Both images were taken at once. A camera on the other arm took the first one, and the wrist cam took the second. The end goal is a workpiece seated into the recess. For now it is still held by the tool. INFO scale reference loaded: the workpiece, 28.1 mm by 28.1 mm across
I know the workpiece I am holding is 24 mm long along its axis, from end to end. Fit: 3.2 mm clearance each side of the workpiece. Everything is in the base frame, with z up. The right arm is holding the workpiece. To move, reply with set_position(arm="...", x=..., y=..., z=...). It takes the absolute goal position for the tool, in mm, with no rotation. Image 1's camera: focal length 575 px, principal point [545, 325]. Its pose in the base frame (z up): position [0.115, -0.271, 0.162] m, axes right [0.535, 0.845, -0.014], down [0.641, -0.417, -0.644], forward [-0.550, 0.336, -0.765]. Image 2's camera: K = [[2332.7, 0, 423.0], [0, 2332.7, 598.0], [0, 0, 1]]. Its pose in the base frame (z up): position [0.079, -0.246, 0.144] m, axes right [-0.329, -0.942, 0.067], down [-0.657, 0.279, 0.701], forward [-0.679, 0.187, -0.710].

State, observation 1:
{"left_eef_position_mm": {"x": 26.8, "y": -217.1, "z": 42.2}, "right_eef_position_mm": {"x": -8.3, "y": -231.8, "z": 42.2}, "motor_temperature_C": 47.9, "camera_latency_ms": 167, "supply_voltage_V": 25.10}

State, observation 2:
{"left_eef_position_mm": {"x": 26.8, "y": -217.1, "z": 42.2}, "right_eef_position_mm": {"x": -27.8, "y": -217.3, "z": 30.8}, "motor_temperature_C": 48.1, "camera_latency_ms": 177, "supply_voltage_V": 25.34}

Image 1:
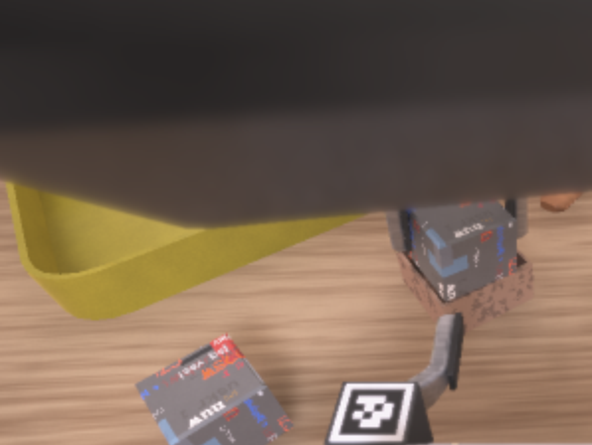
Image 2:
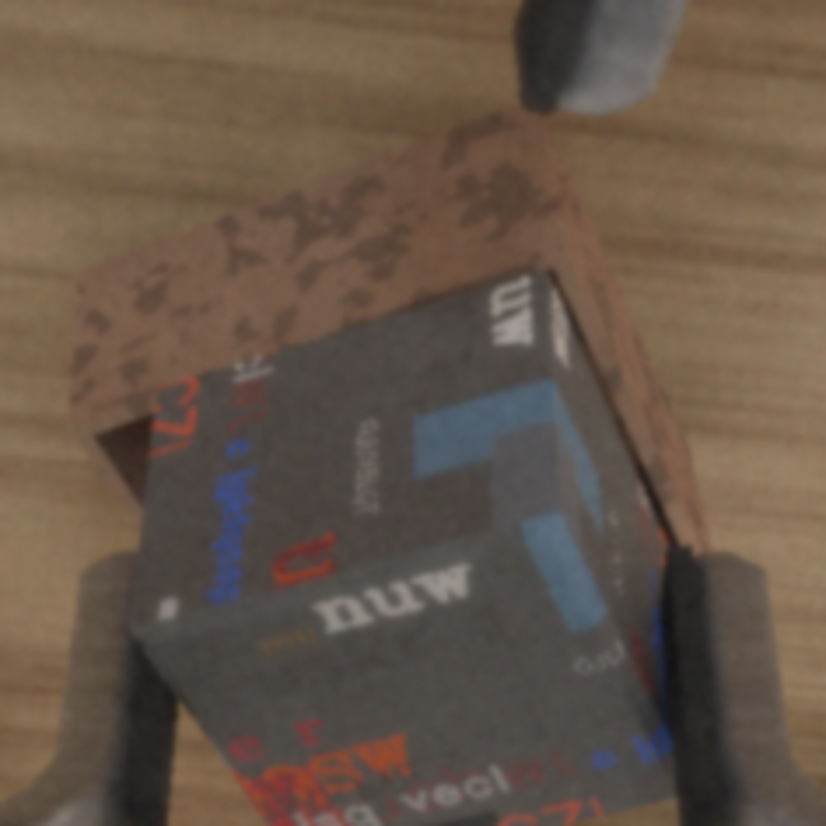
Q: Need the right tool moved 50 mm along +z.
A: set_position(arm="right", x=-27.8, y=-217.3, z=80.8)

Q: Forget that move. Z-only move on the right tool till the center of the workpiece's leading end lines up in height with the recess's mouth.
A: set_position(arm="right", x=-27.8, y=-217.3, z=29.6)

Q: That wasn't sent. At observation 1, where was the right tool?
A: {"x": -8.3, "y": -231.8, "z": 42.2}
